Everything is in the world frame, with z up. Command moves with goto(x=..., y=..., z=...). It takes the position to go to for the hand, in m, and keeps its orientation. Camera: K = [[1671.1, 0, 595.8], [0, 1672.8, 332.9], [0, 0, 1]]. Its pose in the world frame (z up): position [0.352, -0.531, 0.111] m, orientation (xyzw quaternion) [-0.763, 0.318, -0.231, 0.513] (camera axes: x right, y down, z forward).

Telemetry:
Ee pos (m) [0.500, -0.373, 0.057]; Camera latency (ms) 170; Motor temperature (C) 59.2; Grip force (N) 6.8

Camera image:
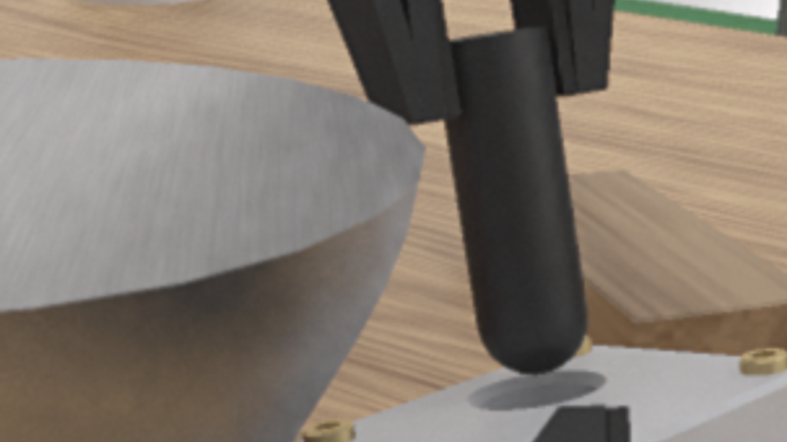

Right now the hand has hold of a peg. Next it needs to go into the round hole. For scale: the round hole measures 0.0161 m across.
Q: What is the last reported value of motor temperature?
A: 59.2 C
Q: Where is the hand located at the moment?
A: [0.500, -0.373, 0.057]
